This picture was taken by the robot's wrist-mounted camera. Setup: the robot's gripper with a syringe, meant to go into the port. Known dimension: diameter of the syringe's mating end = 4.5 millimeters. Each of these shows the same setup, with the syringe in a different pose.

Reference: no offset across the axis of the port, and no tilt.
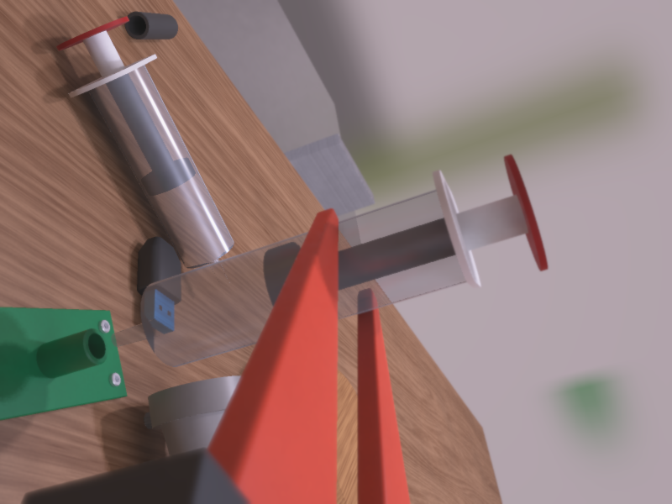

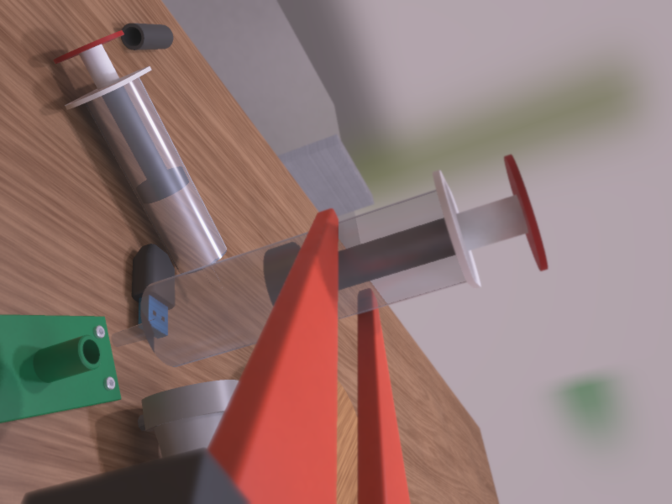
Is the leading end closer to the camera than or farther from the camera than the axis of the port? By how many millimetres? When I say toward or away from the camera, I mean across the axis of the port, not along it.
5 mm closer
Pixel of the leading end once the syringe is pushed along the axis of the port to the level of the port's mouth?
[77, 351]
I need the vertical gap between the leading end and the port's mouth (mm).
12

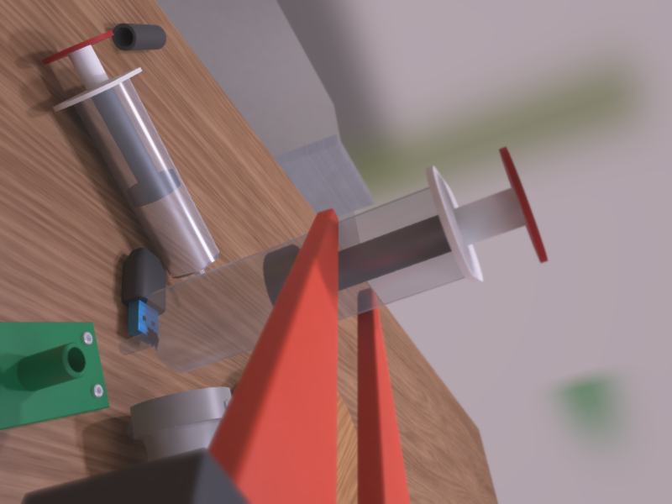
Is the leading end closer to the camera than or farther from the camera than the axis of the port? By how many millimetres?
1 mm farther
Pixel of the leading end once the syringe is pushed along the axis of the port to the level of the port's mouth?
[79, 362]
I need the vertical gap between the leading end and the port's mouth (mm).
14

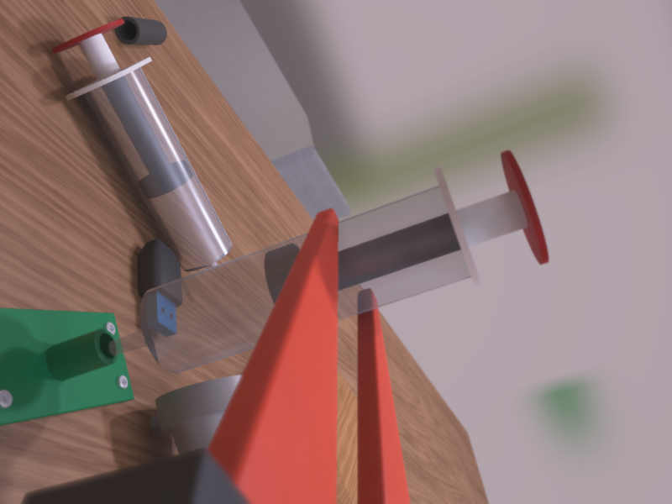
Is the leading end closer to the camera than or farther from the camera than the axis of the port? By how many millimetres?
1 mm closer
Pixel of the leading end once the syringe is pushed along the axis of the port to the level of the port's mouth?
[106, 350]
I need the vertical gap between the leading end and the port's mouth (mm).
2

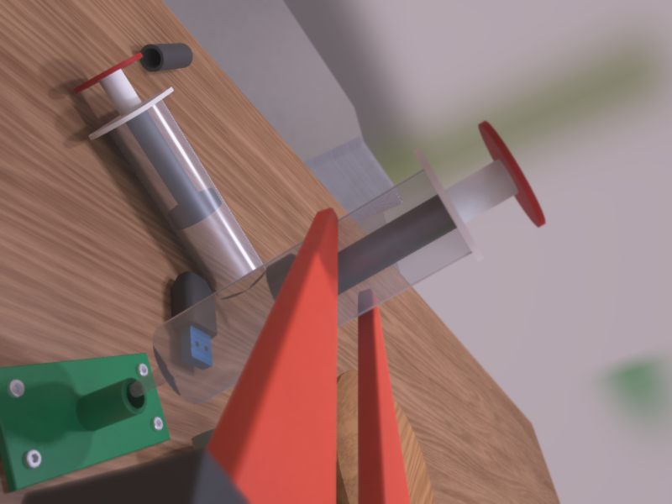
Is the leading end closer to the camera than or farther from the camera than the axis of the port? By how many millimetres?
1 mm closer
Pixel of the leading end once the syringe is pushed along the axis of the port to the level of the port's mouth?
[132, 391]
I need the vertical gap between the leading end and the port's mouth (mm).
0

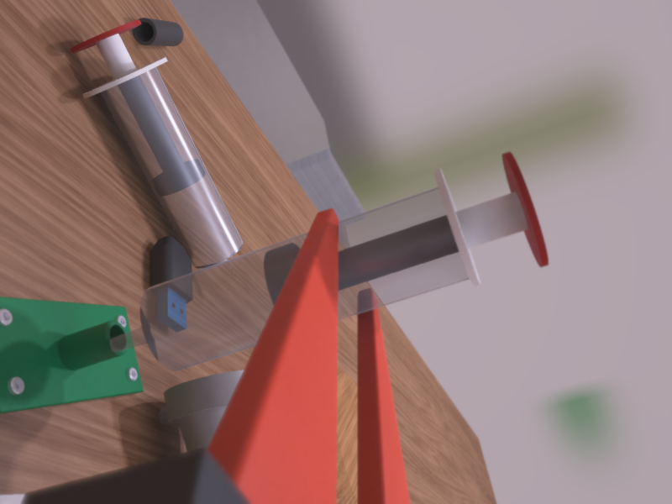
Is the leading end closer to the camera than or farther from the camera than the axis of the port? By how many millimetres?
5 mm closer
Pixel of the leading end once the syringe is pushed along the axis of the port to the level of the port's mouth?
[110, 346]
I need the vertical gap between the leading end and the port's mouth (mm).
1

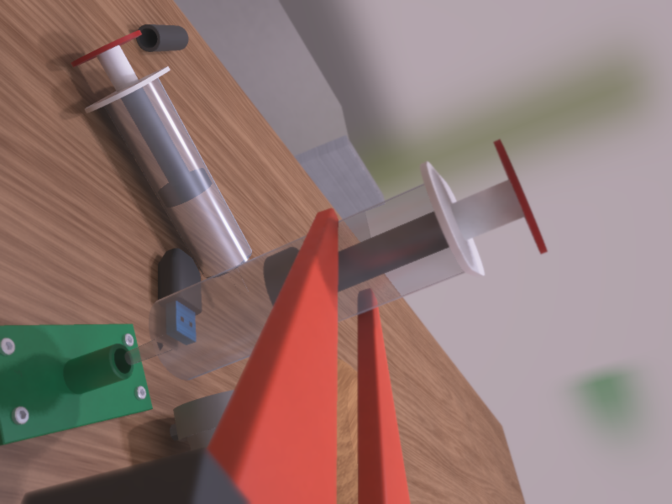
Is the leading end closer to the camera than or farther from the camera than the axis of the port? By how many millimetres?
1 mm farther
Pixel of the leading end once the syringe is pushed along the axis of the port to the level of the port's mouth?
[125, 359]
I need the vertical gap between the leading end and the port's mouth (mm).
1

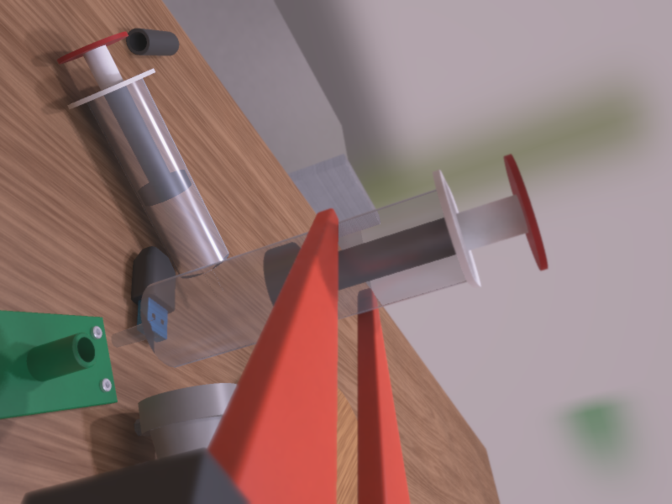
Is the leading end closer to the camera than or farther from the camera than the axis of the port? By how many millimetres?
2 mm closer
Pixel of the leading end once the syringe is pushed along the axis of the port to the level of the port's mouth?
[82, 350]
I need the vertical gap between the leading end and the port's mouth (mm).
10
